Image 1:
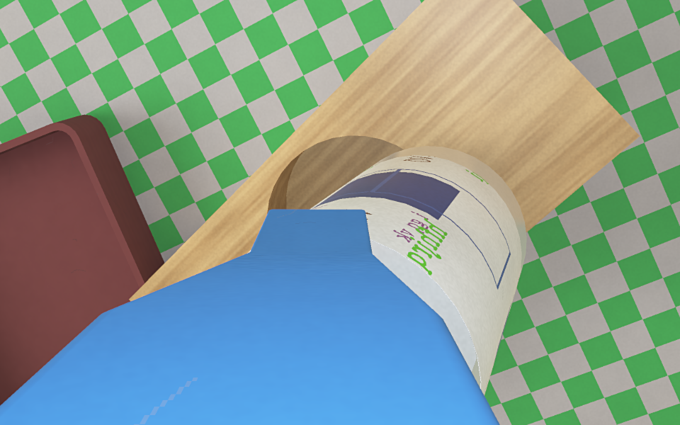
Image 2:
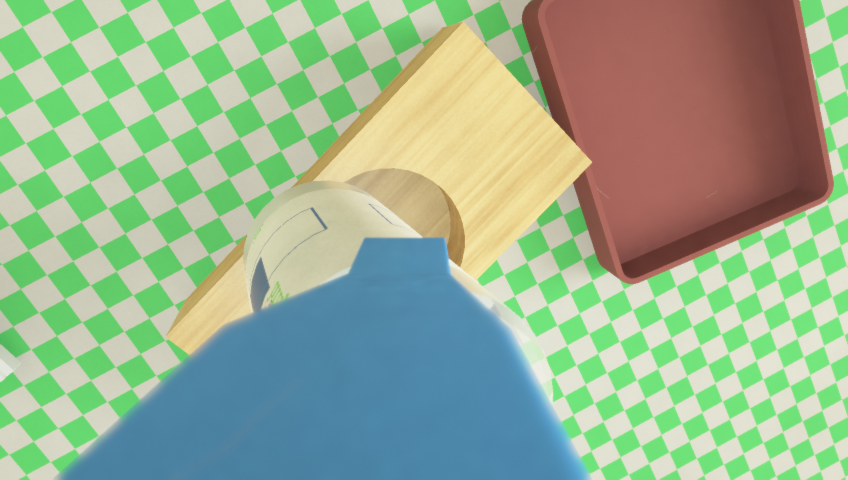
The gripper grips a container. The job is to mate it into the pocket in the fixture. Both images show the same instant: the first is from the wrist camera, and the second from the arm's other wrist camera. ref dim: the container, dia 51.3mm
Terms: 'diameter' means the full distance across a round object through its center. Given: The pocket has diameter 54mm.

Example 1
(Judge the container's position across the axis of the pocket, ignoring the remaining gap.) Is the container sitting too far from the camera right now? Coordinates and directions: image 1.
No

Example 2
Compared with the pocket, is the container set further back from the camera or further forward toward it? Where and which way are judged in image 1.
Further forward

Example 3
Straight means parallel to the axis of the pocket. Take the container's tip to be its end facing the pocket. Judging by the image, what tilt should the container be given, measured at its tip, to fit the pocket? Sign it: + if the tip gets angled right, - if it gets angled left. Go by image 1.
-8°

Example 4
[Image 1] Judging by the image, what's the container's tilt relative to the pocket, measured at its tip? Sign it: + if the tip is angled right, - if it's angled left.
8°

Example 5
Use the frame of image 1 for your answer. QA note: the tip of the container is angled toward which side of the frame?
Right

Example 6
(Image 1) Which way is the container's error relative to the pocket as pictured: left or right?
Right
